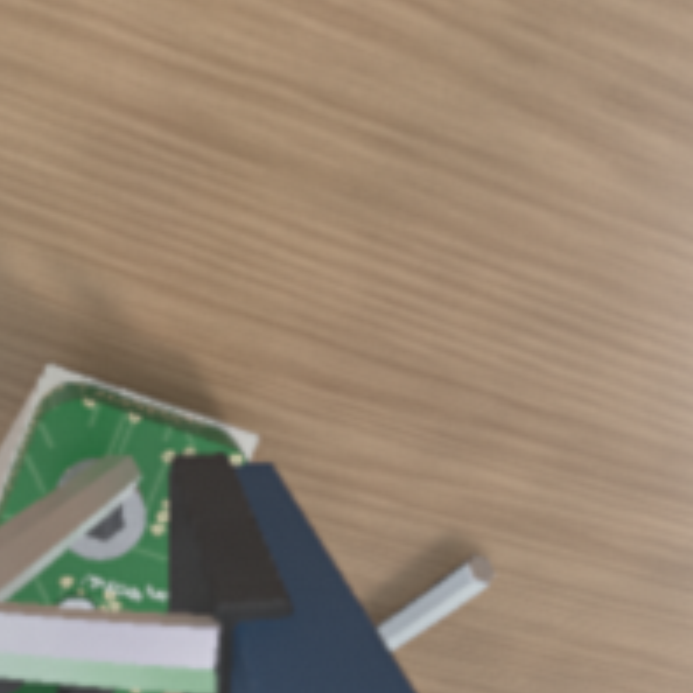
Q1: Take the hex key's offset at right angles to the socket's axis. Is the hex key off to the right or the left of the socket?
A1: It's off to the right.

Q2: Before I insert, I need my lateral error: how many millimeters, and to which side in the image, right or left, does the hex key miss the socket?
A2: 3.9 mm, right

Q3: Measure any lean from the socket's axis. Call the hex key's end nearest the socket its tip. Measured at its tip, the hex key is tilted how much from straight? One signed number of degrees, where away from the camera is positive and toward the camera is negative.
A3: +12°

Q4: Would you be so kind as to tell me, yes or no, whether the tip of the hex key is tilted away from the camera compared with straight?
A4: Yes

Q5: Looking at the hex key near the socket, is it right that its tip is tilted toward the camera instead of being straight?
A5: No

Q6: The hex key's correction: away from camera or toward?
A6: Away from the camera.

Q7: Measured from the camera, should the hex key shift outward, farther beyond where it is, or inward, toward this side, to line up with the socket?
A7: Outward

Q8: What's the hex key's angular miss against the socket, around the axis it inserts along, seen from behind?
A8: 22 degrees counterclockwise

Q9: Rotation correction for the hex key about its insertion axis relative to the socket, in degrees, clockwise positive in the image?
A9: +22

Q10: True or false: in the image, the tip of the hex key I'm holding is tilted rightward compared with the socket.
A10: True

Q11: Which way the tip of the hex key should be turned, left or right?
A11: It should be turned to the left.
